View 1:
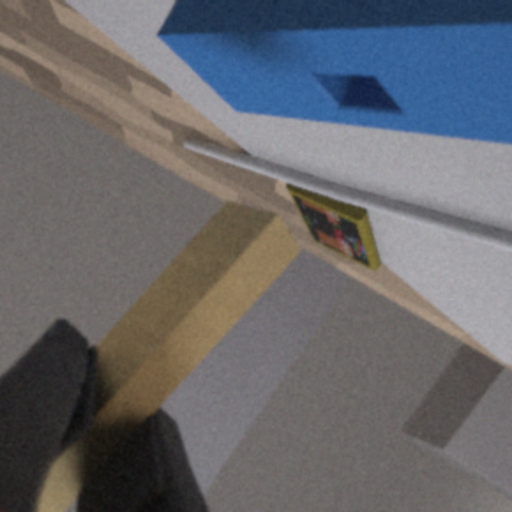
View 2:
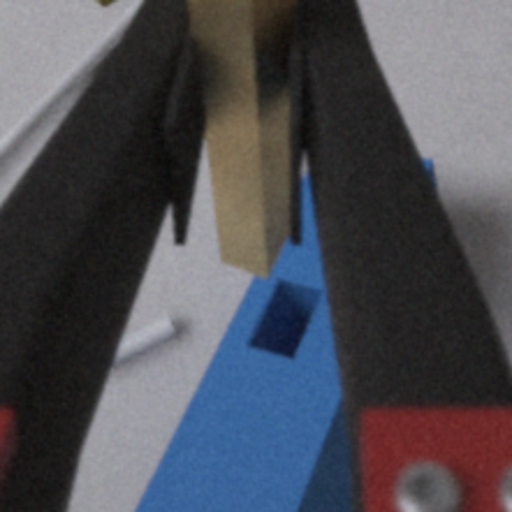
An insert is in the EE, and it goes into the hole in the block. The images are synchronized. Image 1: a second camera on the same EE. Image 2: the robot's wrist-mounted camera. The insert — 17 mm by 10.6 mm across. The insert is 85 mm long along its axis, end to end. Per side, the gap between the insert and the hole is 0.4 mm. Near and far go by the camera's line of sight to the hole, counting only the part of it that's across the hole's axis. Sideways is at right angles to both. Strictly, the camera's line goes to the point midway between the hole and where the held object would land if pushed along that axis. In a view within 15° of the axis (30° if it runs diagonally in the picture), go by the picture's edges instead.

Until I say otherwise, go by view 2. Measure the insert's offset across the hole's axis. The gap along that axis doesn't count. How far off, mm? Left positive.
-1.1 mm

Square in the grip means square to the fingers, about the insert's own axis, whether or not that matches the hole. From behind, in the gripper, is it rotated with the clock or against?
with

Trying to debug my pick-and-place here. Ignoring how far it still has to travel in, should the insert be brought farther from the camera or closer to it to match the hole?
Farther

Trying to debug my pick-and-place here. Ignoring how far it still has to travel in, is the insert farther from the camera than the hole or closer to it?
Closer

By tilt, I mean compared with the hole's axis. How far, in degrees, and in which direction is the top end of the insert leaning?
9° to the right

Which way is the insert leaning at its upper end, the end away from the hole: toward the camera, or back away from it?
Toward the camera
